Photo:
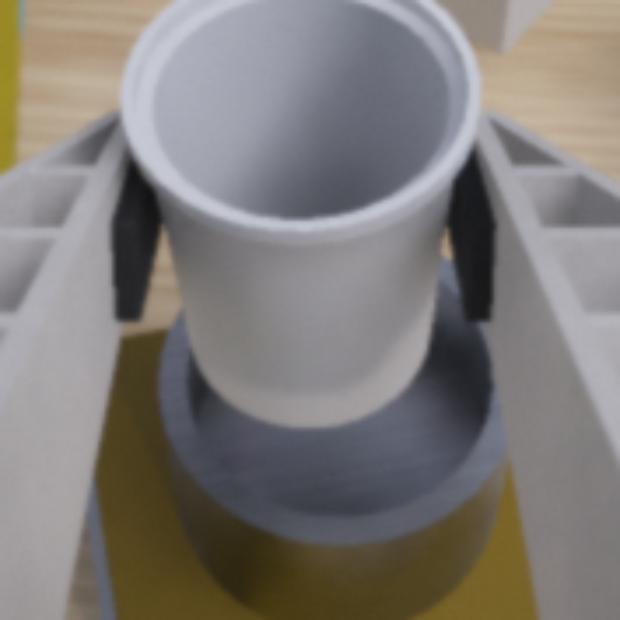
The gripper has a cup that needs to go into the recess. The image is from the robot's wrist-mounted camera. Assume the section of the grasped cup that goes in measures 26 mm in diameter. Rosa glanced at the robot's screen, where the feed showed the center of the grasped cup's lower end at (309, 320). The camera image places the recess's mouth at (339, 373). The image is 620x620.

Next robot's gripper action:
Move the cup 3.3 mm to the right. Then slide it straight in.
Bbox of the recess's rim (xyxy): [186, 246, 492, 516]
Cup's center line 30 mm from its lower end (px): (302, 144)
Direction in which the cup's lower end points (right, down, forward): [0.02, 0.63, 0.78]
